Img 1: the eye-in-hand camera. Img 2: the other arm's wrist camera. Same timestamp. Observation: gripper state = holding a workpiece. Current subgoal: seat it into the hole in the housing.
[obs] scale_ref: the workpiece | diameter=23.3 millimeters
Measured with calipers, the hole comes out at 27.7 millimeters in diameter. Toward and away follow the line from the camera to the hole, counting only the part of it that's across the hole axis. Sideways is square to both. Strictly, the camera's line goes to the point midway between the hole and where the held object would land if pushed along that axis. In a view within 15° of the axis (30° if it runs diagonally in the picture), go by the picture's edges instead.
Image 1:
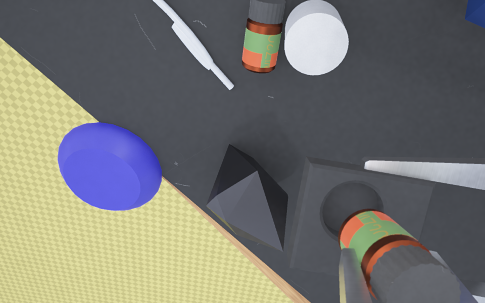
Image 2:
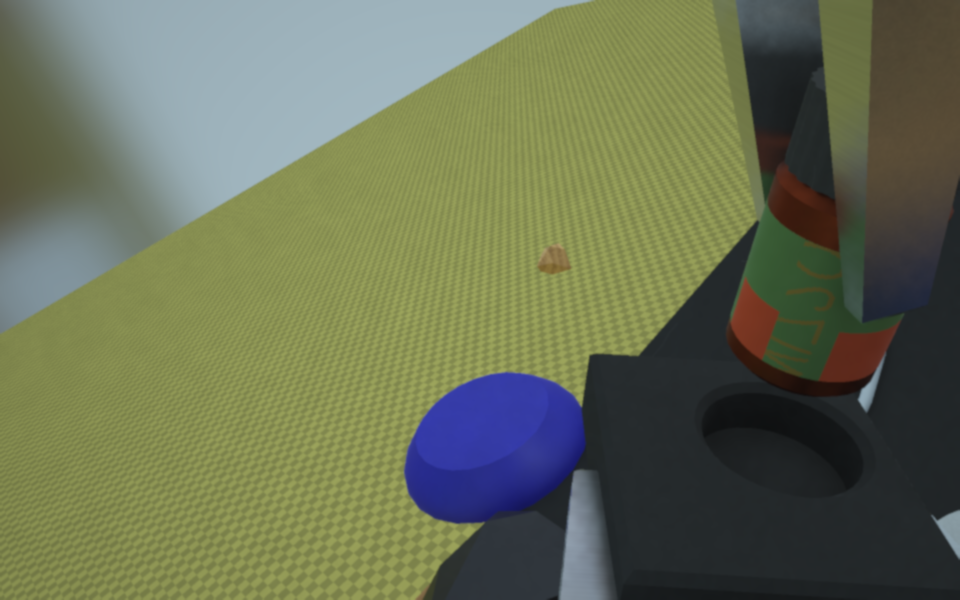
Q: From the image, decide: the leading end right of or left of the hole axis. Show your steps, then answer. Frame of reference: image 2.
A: Leading end at (794, 356), hole at (782, 434)
Gap along the axis ≈ 17.2 mm
Pushed straight in, it lands at (769, 435)
Its miss has a component of 11.8 px left
Scale that way ≈ 6.12 px/mm
Offset = 11.8 / 6.12 = 1.9 mm
=> left

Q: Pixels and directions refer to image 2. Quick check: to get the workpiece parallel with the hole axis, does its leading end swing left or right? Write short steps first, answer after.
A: Leading end at (794, 356)
20 mm back along its center line: (835, 255)
If it were straight, that would be at (829, 249)
The difference has a component of 7.3 px right
At about 7.24 px/mm, that's 7.3 / 7.24 = 1.0 mm
Its tail end leans asin(1.0 / 20) = 3° that way, so its leading end points left
=> right

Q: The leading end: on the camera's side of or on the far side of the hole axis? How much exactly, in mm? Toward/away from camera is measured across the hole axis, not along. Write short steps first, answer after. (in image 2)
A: Image 2: leading end at (794, 356), hole at (782, 434)
Image 1: leading end at (364, 234), hole at (353, 213)
Let g be the gap along the axis, d the offset away from image 2's camera, and s the offset to the right in image 2
s ≈ -1.9 mm
In image 2 it looks 12.8 mm out along the axis: 0.8 g + 0.59 d = 12.8
In image 1 it looks 9.1 mm out along the axis: 0.42 g - 0.87 d - 0.27 s = 9.1
Solving: g = 17.2 mm, d = -1.6 mm
=> camera's side, 1.6 mm

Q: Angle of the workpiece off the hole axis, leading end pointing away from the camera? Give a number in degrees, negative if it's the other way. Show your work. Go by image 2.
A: If it were straight, the workpiece would be seen about 59° from end-on
It's seen about 55° from end-on
Its tail end leans 59 - 55 = 4° towards the camera, so its leading end points away from the camera
=> 4
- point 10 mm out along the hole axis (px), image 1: (359, 221)
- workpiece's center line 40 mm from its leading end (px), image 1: (414, 288)
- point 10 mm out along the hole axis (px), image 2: (797, 389)
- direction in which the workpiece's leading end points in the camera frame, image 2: [-0.05, 0.81, 0.59]
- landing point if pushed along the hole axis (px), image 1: (353, 218)

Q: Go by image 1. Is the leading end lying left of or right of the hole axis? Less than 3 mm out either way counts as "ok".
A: ok
